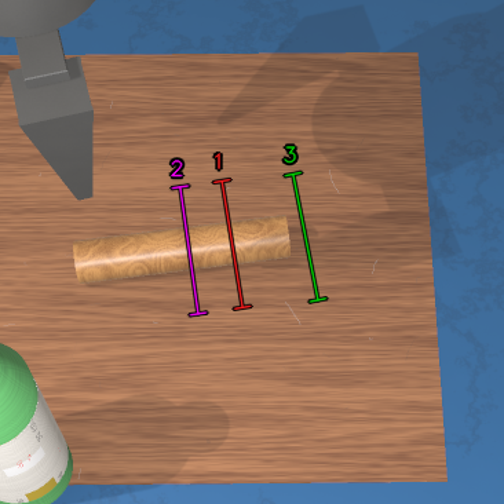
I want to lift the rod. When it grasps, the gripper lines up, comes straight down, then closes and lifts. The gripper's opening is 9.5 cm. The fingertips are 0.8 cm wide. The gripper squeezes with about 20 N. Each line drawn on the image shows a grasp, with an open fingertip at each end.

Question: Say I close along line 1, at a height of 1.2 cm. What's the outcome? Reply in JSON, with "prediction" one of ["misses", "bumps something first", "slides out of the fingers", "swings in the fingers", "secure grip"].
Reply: {"prediction": "secure grip"}
